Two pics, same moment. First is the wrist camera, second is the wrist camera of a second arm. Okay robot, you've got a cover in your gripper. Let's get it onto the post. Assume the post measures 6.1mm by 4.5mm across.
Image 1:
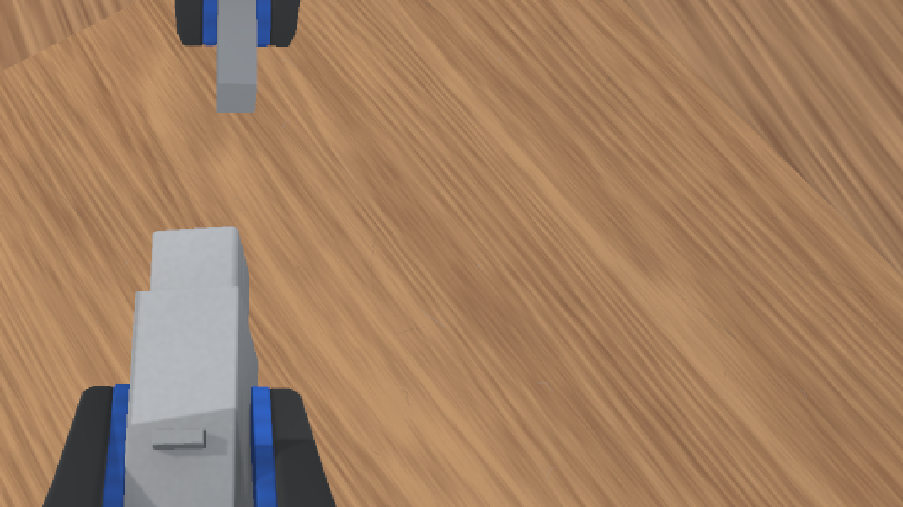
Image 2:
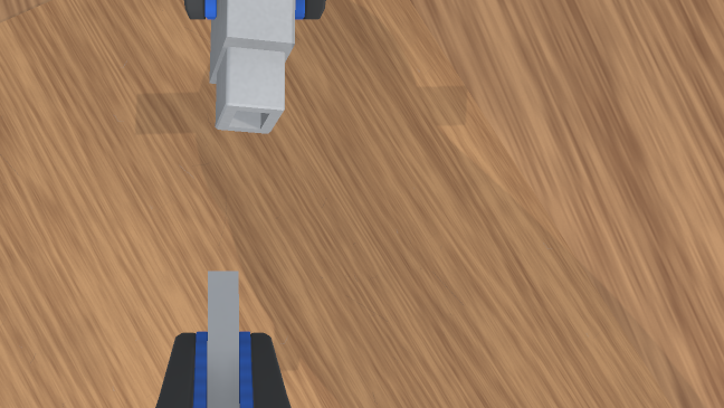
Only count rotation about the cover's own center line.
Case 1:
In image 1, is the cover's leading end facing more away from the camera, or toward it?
Away

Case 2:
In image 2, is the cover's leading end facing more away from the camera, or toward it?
Toward

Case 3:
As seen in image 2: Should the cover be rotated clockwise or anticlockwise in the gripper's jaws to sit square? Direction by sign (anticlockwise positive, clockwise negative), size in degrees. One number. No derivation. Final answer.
+9.6
